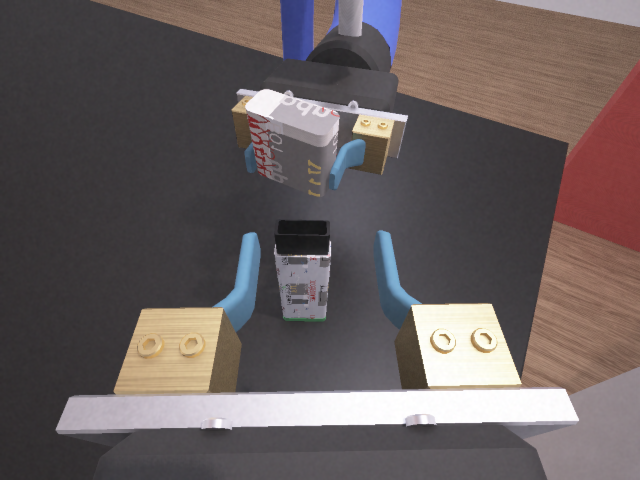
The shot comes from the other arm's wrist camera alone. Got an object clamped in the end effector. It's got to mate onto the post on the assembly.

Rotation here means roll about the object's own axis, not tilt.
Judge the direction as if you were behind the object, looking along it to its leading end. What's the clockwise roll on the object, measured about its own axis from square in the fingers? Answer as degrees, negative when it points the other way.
10.2
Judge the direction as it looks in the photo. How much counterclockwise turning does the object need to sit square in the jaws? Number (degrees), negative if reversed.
10.2
